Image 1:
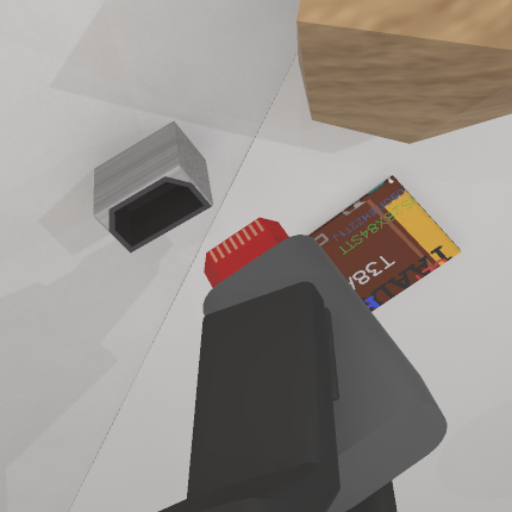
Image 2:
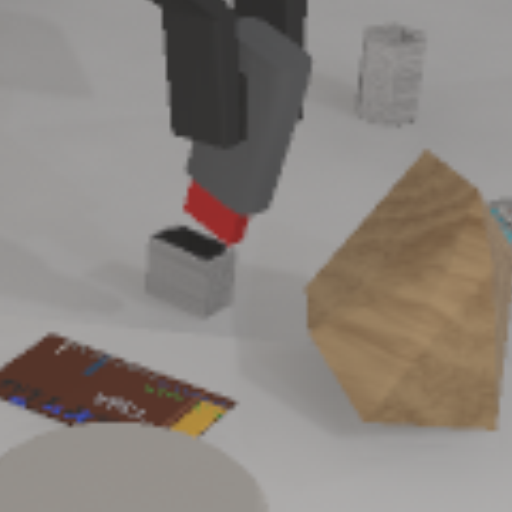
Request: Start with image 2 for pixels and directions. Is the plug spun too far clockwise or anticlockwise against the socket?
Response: clockwise
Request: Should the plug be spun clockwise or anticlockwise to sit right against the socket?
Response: anticlockwise
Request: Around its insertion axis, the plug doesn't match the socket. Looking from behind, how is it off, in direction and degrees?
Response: Clockwise by 5°
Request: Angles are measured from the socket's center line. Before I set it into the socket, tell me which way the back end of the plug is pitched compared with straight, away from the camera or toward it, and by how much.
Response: Toward the camera by 10°
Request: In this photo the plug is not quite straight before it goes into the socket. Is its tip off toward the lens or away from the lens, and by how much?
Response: Away from the lens, 10°
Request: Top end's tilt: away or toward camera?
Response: toward
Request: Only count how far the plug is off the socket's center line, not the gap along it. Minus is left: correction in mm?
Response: -5.5 mm
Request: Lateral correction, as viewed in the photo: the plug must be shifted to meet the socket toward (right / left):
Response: Left
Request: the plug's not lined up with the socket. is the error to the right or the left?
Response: to the right
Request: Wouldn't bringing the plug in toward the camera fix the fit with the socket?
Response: No
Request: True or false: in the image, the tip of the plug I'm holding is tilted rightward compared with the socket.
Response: False
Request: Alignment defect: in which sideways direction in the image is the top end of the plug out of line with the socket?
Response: Right
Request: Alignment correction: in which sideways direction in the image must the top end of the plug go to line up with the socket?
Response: Left
